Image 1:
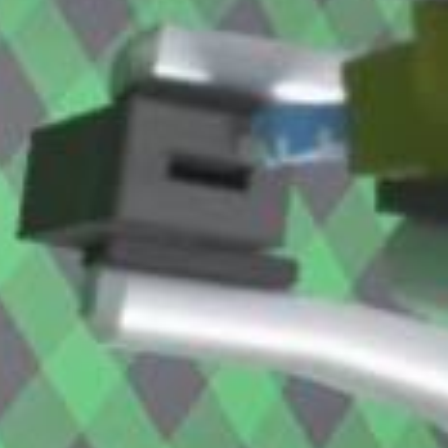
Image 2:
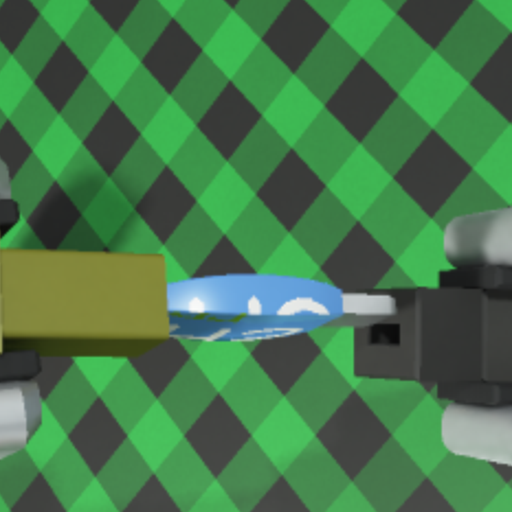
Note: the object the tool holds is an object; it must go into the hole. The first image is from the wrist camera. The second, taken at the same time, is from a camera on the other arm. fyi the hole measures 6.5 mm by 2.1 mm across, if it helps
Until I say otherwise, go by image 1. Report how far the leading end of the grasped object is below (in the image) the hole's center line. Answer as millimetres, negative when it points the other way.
-0.5

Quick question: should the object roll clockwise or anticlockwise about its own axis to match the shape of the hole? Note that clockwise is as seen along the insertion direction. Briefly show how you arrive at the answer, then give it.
Across its tip, its midline runs from [272, 139] to [273, 159]
Matched to the hole, that would run from [274, 139] to [271, 159]
So it's rolled about 12° anticlockwise
Answer: clockwise

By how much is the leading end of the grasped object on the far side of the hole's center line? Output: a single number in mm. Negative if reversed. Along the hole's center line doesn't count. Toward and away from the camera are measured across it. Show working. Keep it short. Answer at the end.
Image 1: tip at [273, 149], hole at [210, 171]
Image 2: tip at [383, 312], hole at [383, 333]
Let g be the gap along the axis, d the offset away from image 1's camera, and s the offset downward in image 1
s ≈ -0.5 mm
In image 1 it looks 5.0 mm out along the axis: 0.35 g + 0.94 d = 5.0
In image 2 it looks 0.0 mm out along the axis: 0.88 g - 0.44 d - 0.18 s = 0.0
Solving: g = 2.2 mm, d = 4.5 mm
Answer: 4.5
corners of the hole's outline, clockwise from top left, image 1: [171, 150], [251, 165], [248, 192], [167, 178]
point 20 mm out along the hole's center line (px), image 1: [310, 147]
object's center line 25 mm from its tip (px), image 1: [410, 115]
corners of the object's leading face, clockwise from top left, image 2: [371, 310], [395, 298], [396, 313], [372, 324]
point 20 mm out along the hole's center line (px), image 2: [201, 331]
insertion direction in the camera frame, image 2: [0.89, 0.02, 0.45]
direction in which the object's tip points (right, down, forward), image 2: [0.89, 0.02, 0.45]
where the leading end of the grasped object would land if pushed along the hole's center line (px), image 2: [403, 312]
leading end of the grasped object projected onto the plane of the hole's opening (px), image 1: [262, 152]

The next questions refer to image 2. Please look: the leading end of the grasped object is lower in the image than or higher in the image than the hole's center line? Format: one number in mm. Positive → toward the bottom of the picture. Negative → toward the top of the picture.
-2.2

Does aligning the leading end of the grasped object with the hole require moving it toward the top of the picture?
no
